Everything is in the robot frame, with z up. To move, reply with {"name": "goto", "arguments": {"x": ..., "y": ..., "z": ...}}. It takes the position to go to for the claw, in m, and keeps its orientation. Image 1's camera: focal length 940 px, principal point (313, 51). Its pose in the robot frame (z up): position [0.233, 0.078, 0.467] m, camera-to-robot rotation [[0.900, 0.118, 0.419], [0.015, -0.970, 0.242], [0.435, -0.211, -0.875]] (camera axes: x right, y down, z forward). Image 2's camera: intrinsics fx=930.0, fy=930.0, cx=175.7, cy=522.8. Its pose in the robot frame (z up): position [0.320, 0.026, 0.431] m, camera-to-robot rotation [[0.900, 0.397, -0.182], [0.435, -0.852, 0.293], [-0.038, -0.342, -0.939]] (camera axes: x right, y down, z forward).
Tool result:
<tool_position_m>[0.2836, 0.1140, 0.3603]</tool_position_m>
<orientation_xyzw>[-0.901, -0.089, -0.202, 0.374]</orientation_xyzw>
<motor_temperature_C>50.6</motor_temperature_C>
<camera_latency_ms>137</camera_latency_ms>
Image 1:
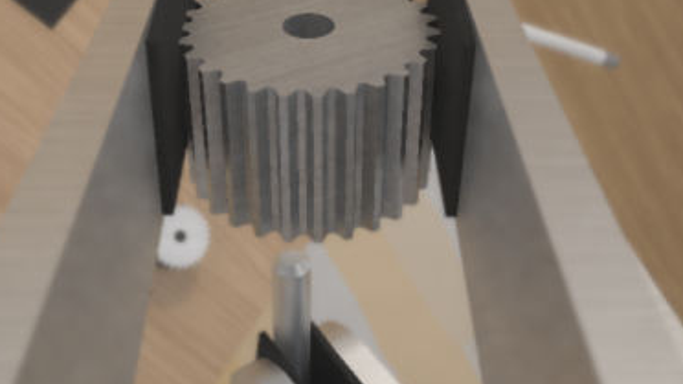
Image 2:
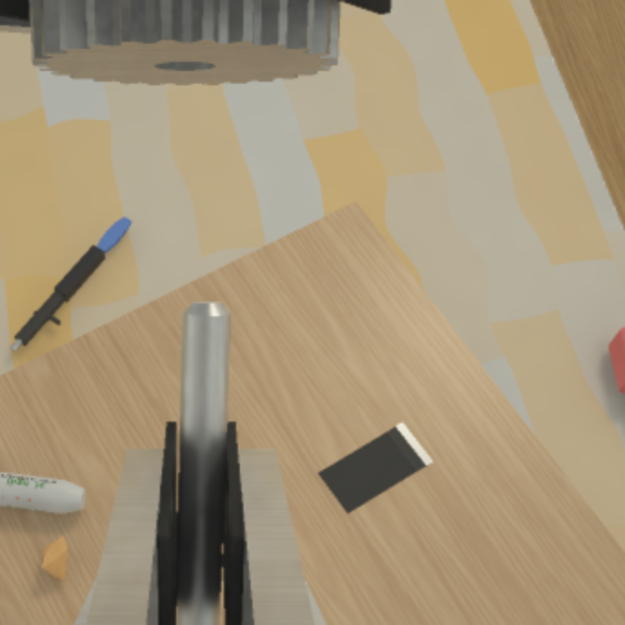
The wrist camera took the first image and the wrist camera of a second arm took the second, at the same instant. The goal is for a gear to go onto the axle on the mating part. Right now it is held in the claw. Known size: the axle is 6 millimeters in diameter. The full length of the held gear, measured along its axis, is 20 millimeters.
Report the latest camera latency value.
137 ms
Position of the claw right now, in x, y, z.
[0.2836, 0.1140, 0.3603]
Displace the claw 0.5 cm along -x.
{"name": "goto", "arguments": {"x": 0.2786, "y": 0.1140, "z": 0.3603}}
